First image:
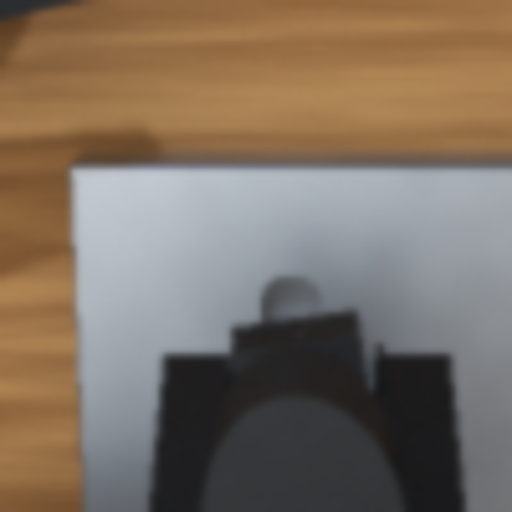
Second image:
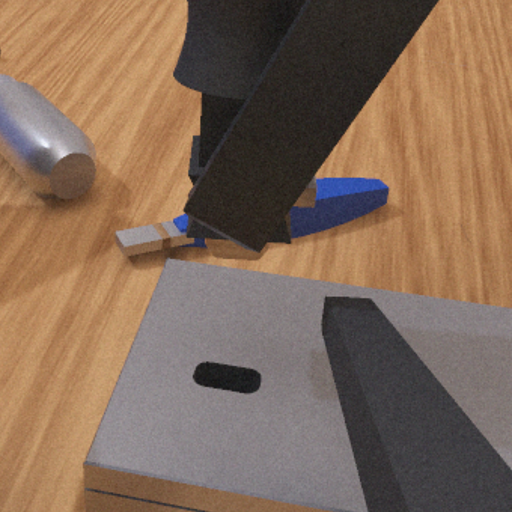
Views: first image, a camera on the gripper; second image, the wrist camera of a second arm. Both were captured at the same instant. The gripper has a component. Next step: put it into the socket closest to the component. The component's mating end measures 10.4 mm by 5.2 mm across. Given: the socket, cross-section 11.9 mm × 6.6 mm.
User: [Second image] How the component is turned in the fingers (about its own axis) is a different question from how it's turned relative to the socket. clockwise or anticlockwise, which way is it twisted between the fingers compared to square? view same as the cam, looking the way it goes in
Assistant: anticlockwise

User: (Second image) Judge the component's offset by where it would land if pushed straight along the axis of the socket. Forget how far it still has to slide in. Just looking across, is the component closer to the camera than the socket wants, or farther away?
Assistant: farther away

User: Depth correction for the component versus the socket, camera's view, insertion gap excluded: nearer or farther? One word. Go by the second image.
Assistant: nearer

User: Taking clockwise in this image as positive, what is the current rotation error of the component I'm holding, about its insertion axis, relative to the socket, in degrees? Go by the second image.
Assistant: -8.1°

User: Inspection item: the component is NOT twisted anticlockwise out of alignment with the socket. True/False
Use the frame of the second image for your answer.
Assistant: False

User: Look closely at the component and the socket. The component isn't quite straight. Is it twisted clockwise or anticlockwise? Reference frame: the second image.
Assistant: anticlockwise
